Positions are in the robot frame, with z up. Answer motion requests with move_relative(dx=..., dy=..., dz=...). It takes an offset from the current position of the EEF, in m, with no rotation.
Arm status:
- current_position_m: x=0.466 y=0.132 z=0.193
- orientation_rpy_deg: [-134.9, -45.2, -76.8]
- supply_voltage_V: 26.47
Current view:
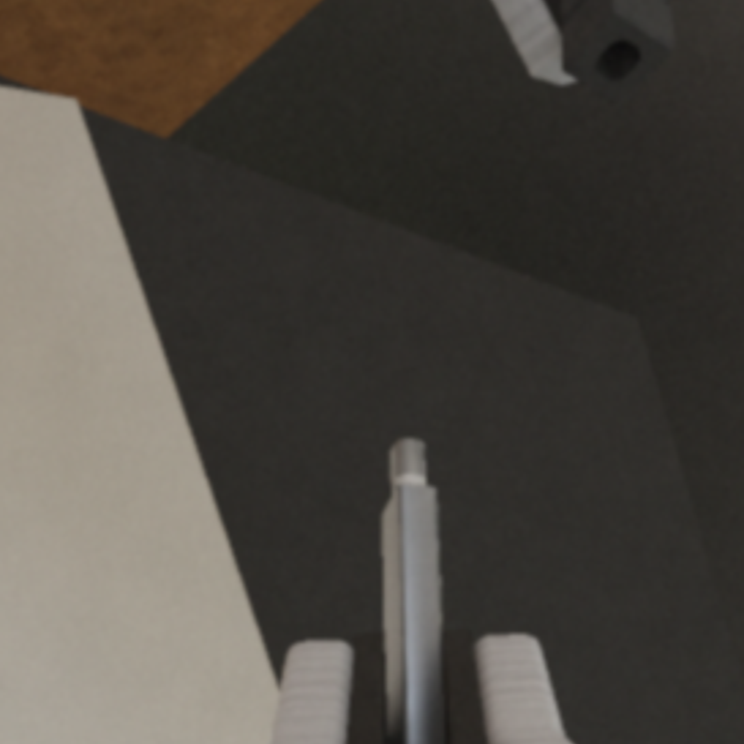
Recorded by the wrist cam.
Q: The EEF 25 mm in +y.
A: move_relative(dx=0.000, dy=0.025, dz=0.000)
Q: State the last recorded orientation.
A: [-134.9, -45.2, -76.8]
